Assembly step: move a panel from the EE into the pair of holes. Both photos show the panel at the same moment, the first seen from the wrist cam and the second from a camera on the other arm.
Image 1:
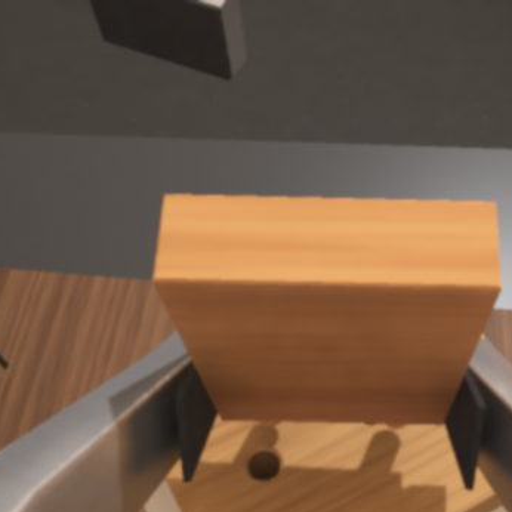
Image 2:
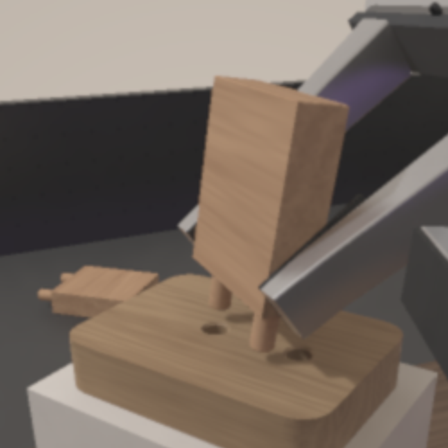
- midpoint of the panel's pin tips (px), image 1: (333, 414)
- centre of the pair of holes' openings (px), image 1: (318, 436)
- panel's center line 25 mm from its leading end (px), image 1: (332, 373)
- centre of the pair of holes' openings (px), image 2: (256, 340)
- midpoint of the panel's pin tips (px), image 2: (239, 325)
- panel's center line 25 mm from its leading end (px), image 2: (250, 251)
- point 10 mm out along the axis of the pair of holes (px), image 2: (256, 311)
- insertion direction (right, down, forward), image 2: [0.01, 0.89, 0.45]
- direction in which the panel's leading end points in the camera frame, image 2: [-0.13, 0.90, 0.42]
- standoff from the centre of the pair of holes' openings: 4.3 mm
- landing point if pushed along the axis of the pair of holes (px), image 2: (239, 337)
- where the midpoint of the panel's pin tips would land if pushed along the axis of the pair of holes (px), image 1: (333, 422)
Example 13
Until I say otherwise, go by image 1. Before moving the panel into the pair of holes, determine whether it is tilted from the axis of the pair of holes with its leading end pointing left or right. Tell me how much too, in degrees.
2° right
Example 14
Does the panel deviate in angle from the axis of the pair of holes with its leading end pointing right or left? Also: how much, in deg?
2° right
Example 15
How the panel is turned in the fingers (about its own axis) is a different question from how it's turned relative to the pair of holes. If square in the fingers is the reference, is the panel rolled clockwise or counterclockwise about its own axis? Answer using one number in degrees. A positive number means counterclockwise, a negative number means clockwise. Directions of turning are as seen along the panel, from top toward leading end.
0
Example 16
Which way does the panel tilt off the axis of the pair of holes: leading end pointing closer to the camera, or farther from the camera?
farther
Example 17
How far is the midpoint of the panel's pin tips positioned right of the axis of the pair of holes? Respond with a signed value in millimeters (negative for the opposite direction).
3.8
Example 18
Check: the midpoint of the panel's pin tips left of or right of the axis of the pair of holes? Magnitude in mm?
3.8 mm right
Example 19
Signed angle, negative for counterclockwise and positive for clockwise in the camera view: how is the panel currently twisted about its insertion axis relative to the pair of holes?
32°
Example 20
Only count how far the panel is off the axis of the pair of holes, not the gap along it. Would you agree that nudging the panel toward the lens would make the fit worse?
No
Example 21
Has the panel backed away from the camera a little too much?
Yes
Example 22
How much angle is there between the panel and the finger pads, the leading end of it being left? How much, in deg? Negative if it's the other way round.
-1
